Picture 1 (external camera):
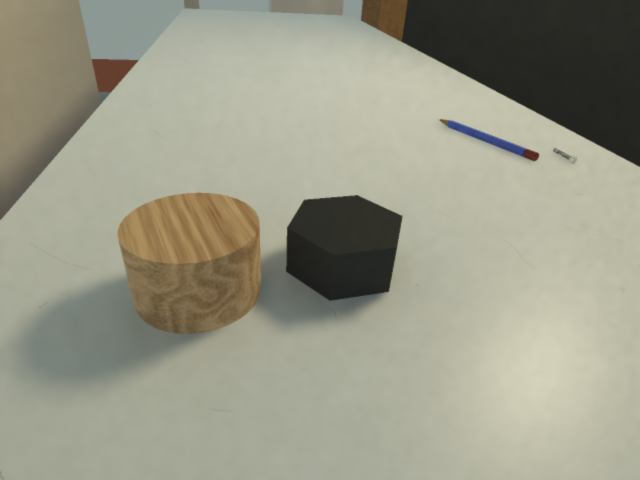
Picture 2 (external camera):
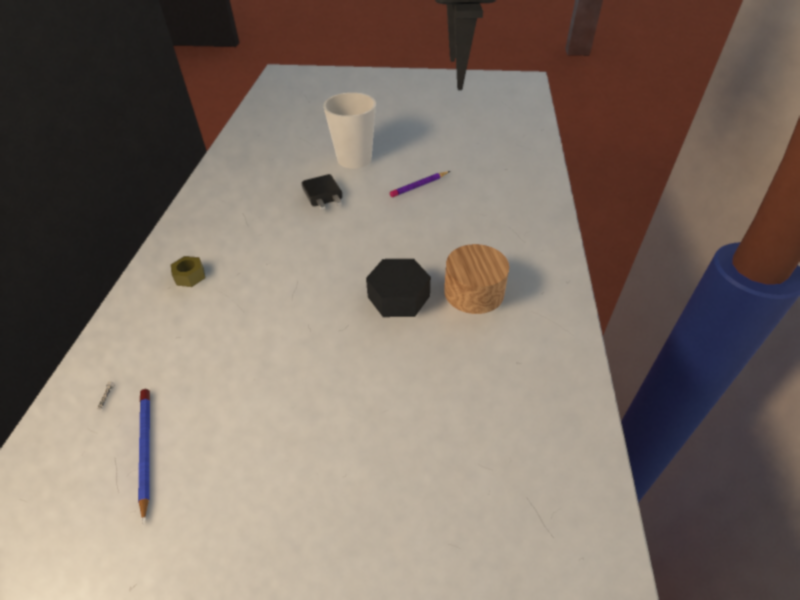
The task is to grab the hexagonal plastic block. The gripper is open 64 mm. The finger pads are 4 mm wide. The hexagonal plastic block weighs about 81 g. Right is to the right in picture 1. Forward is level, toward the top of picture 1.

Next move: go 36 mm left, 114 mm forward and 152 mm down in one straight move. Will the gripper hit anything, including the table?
Yes
